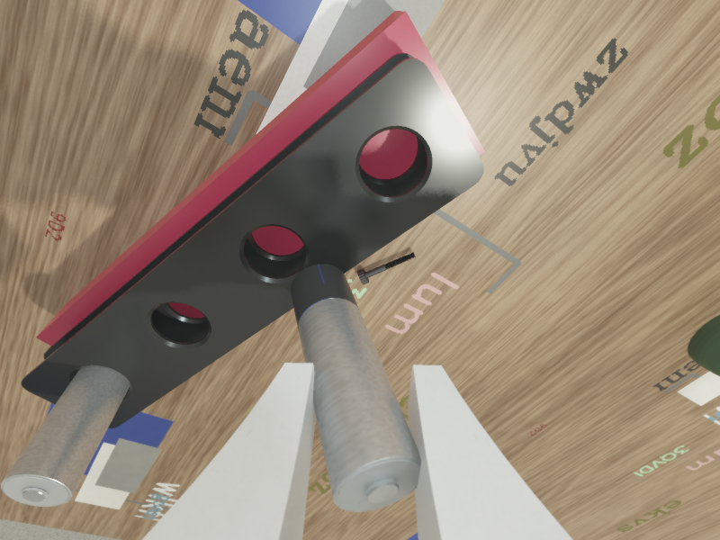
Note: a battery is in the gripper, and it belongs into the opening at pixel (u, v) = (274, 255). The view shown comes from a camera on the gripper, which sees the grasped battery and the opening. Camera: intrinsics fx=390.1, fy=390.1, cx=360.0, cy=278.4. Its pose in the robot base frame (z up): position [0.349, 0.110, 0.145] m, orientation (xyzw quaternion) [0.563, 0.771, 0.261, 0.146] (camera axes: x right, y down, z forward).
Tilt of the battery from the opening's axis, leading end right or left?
left

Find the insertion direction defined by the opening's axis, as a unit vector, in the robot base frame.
[0.00, 0.00, -1.00]

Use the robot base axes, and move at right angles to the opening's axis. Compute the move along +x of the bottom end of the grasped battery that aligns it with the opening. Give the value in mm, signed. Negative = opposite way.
-5.6

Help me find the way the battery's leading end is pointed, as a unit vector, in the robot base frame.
[0.05, -0.19, -0.98]

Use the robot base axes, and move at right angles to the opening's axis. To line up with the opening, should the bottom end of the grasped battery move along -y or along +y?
-y

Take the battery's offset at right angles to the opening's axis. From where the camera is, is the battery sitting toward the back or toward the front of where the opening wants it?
back

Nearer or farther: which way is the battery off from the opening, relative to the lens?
Farther
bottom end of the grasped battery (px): [319, 287]
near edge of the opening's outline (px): [276, 227]
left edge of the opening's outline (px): [242, 251]
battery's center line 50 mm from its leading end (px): [360, 419]
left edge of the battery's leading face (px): [290, 287]
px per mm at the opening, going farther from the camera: 2.8
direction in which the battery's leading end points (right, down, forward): [-0.26, -0.56, 0.79]
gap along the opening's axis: 3.5 mm
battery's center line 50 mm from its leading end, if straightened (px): [314, 424]
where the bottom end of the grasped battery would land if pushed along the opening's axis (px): [319, 281]
